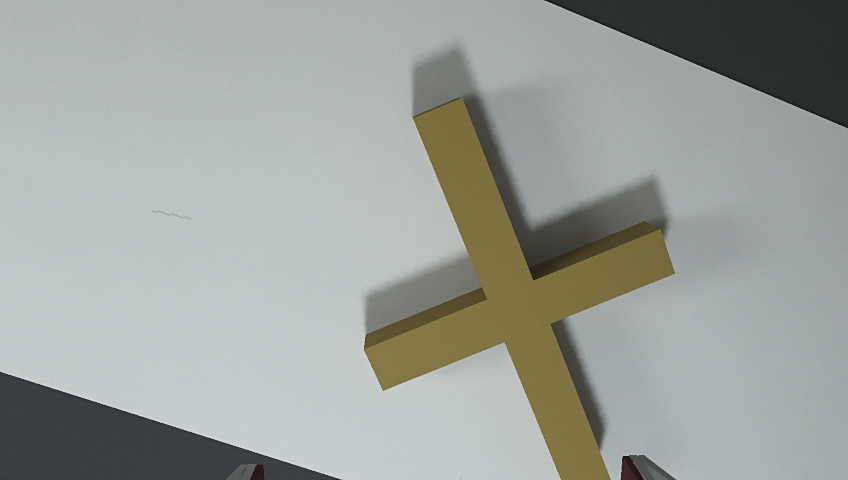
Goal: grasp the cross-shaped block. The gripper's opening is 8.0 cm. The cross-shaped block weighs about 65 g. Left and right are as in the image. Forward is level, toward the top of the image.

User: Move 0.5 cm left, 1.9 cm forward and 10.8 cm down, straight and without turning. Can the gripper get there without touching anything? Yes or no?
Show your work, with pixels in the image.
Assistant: Path of the gripper's tip: [444, 474] to [411, 266]
Height above the table: 11.3 cm to 0.4 cm
After 10.0 cm, a finger hits the cross-shaped block at [526, 268].
Answer: No
